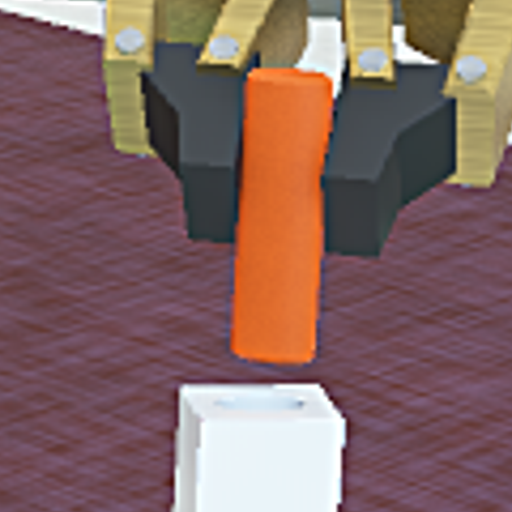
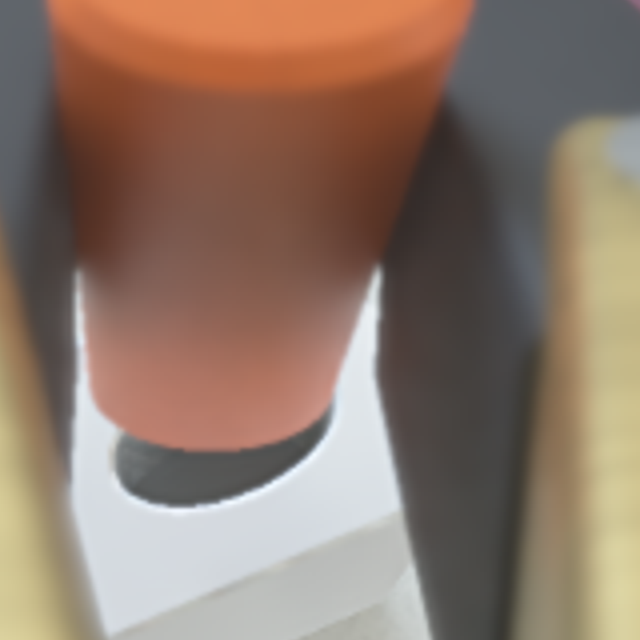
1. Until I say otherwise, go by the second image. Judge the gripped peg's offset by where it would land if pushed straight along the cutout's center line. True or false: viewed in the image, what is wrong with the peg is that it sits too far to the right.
False

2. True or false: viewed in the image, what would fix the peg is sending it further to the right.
True

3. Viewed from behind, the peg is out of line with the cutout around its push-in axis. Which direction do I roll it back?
Counterclockwise

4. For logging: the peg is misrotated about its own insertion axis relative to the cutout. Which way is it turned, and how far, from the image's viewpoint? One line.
clockwise 22 degrees

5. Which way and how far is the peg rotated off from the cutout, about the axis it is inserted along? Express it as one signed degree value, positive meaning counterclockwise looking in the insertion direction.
-22°
